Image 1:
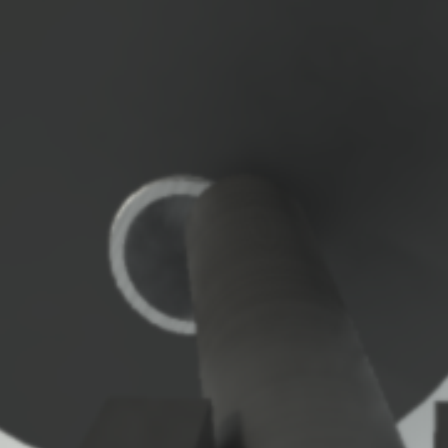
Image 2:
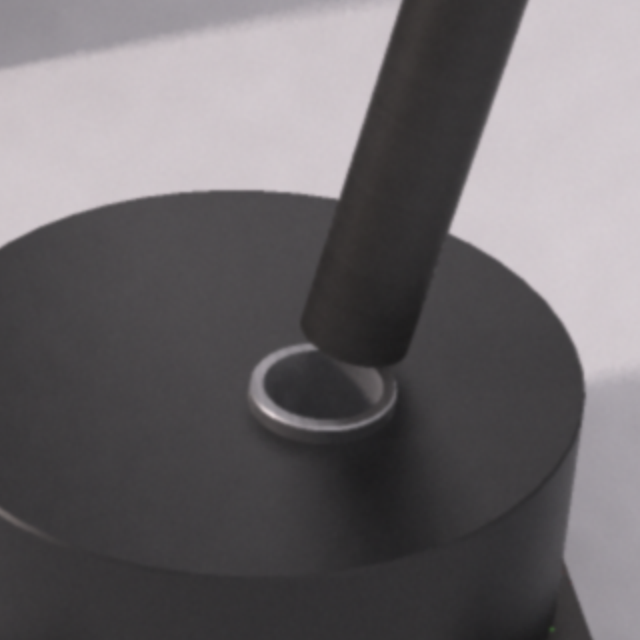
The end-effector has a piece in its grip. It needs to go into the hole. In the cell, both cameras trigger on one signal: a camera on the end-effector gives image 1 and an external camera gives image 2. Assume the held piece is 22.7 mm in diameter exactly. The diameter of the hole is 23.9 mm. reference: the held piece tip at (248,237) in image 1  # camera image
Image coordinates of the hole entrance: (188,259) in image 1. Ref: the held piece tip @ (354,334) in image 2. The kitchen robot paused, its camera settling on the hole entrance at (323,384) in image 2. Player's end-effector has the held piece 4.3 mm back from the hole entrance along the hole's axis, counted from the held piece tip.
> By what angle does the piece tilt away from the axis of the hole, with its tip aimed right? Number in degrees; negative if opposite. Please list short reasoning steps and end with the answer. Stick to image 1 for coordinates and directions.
Tip at (248,237)
50 mm back along its center line: (276,343)
If it were straight, that would be at (211,306)
The difference has a component of 60.8 px right
At about 7.01 px/mm, that's 60.8 / 7.01 = 8.7 mm
Its back end leans asin(8.7 / 50) = 10° that way, so its tip points left
Final answer: -10
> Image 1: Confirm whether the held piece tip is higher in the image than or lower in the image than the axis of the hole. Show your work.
Tip at (248,237), hole at (188,259)
Gap along the axis ≈ 4.3 mm
Pushed straight in, it lands at (250,233)
Its miss has a component of 25.9 px up in the image
Scale that way ≈ 5.44 px/mm
Offset = 25.9 / 5.44 = 4.8 mm
Final answer: higher
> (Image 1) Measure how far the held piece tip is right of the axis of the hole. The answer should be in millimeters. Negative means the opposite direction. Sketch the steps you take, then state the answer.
Tip at (248,237), hole at (188,259)
Gap along the axis ≈ 4.3 mm
Pushed straight in, it lands at (250,233)
Its miss has a component of 65.2 px right
Scale that way ≈ 5.38 px/mm
Offset = 65.2 / 5.38 = 12.1 mm
Final answer: 12.1
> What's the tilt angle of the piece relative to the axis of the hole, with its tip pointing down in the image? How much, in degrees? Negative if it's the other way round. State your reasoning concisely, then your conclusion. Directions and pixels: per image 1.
Tip at (248,237)
50 mm back along its center line: (276,343)
If it were straight, that would be at (211,306)
The difference has a component of 40.4 px down in the image
At about 6.87 px/mm, that's 40.4 / 6.87 = 5.9 mm
Its back end leans asin(5.9 / 50) = 7° that way, so its tip points up in the image
Final answer: -7
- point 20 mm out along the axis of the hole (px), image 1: (170,284)
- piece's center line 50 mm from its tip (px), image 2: (424,122)
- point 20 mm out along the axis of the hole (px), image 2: (328,299)
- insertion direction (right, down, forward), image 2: [-0.09, 0.87, 0.48]
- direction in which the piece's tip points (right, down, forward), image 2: [-0.30, 0.86, 0.42]
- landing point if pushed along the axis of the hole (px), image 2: (353,352)
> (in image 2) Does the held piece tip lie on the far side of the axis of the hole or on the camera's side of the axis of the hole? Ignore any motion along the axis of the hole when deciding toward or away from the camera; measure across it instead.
far side
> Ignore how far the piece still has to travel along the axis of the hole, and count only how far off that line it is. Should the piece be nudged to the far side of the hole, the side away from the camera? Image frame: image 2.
No
